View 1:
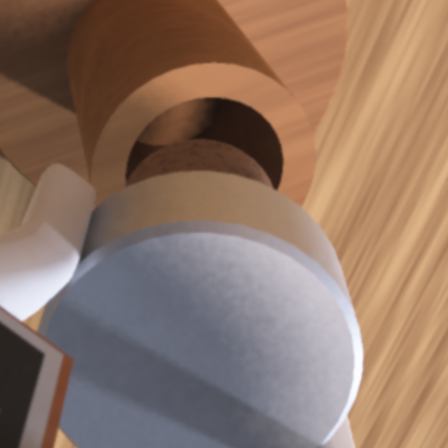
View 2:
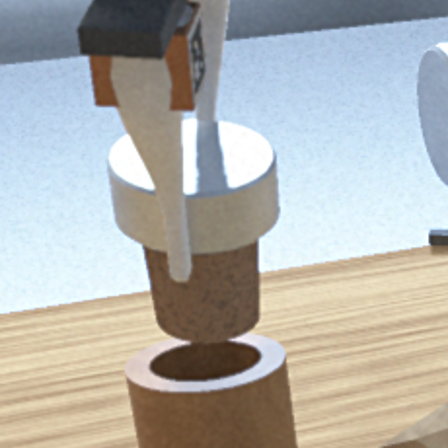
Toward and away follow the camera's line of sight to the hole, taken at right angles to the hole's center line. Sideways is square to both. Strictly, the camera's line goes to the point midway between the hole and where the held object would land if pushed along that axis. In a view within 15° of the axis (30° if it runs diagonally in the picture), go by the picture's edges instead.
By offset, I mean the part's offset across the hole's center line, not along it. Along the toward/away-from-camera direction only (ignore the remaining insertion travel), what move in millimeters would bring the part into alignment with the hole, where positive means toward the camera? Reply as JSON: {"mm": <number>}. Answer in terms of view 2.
{"mm": -3.0}
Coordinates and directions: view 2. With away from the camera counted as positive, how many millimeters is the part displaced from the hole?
-3.0 mm
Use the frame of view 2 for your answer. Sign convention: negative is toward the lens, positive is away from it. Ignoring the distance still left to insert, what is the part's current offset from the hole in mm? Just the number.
-3.0
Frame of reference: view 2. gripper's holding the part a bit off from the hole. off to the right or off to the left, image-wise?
to the right
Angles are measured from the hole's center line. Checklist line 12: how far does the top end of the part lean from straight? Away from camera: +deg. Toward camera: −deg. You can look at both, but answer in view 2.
-12°
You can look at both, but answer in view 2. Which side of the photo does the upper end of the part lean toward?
The right.
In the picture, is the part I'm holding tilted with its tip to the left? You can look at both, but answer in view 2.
Yes
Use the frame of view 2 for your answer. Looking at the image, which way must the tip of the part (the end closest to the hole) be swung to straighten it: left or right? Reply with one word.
right
